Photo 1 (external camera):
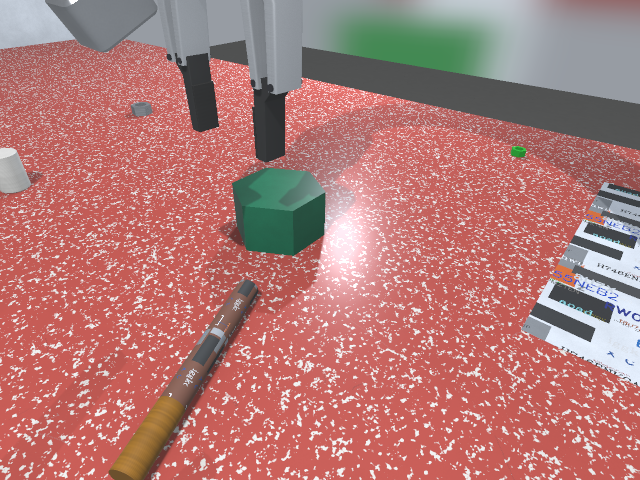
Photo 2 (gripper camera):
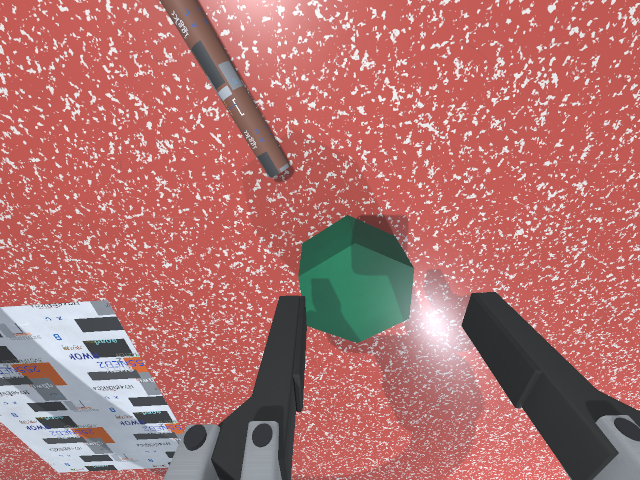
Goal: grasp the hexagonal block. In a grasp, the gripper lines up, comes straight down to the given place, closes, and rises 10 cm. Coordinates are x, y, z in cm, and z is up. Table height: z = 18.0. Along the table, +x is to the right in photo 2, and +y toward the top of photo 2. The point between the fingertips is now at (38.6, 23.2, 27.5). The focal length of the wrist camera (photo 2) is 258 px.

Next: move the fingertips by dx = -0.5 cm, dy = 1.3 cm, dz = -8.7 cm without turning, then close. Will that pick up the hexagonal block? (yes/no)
no

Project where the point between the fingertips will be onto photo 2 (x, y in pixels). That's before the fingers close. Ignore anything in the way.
(351, 208)

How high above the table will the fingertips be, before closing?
0.8 cm

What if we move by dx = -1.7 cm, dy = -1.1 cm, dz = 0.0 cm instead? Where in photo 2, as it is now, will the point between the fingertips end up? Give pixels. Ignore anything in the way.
(344, 329)

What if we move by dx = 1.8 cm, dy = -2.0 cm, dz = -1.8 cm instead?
(407, 316)
